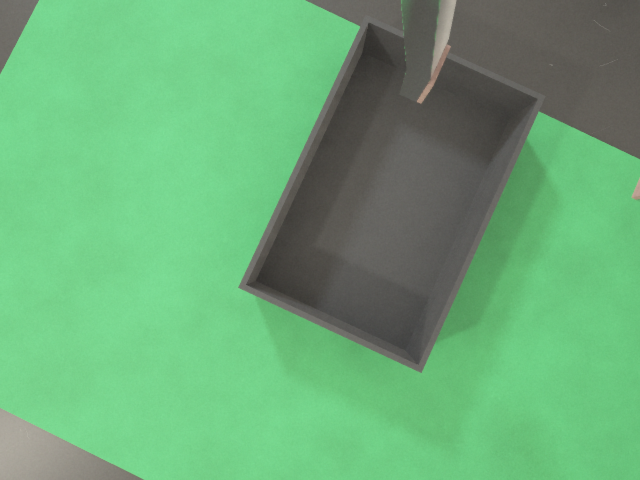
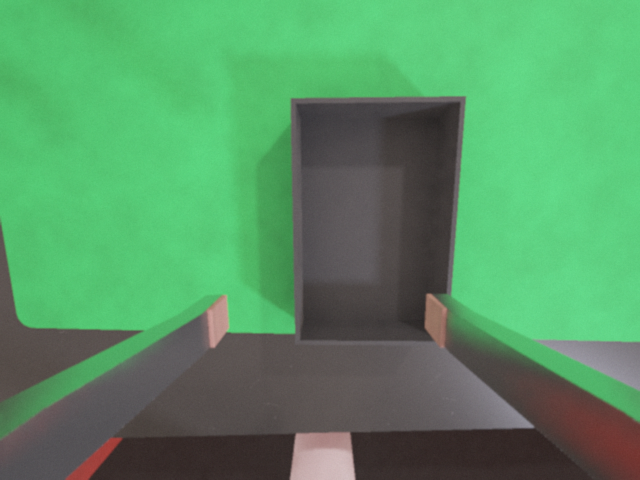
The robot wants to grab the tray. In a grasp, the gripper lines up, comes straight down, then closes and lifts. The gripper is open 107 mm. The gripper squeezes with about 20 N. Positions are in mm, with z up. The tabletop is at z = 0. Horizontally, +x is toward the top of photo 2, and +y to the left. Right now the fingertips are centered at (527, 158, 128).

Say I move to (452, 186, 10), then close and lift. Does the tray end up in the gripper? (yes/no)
no

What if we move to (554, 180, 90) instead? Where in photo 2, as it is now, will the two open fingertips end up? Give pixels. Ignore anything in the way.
(213, 249) and (373, 247)

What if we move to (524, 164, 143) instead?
(204, 329) and (423, 329)

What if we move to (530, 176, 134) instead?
(188, 309) and (394, 309)

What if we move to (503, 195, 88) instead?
(198, 319) and (349, 318)
